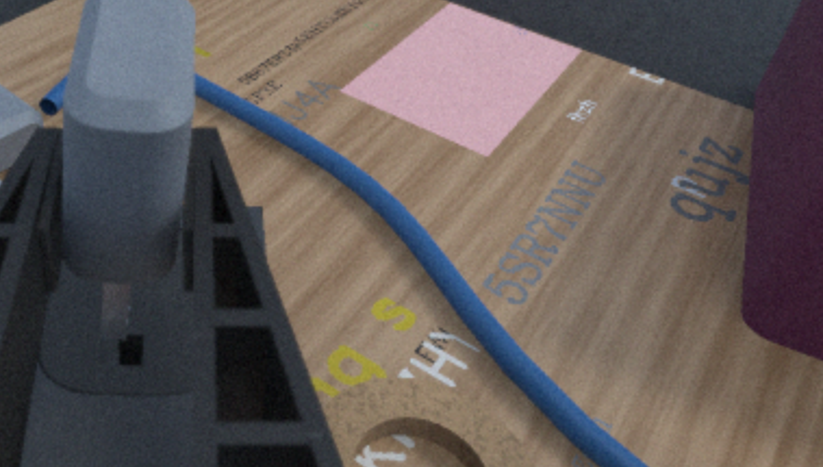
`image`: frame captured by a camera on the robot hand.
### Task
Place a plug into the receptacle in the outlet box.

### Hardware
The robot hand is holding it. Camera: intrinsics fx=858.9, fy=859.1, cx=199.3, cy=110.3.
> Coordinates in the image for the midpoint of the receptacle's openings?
(134, 302)
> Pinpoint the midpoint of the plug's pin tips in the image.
(120, 274)
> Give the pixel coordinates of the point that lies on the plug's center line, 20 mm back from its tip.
(125, 187)
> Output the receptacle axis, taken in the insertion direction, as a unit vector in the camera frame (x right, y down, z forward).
[-0.04, 0.81, 0.58]
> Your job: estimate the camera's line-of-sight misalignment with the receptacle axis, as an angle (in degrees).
42
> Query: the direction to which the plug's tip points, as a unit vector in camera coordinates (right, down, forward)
[-0.10, 0.81, 0.58]
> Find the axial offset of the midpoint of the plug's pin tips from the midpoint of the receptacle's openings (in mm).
13.4
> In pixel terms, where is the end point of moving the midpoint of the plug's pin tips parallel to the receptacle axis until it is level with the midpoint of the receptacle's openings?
(121, 326)
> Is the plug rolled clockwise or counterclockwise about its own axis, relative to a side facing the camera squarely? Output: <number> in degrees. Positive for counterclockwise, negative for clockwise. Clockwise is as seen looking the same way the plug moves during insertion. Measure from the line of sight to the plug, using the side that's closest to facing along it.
-2
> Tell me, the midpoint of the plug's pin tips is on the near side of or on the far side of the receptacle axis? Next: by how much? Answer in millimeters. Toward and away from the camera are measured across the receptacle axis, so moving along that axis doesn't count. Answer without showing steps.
5.8 mm to the near side
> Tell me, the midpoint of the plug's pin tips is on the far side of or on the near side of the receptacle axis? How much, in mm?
5.8 mm to the near side
